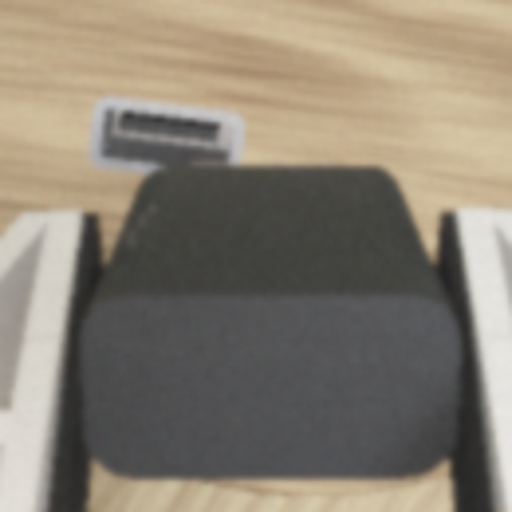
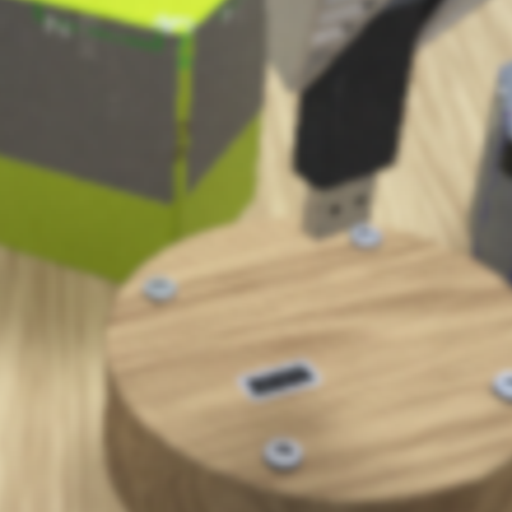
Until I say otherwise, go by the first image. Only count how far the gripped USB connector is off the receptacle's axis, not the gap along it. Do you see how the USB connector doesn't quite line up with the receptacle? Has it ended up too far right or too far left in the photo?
It's ended up too far right.
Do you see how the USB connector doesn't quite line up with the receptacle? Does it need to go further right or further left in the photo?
It needs to go further left.
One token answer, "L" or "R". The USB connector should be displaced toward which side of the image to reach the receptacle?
L
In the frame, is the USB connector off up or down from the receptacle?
up
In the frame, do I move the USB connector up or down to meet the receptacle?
down
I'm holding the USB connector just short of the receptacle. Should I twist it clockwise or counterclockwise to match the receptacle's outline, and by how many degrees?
Clockwise, 8.2 degrees.
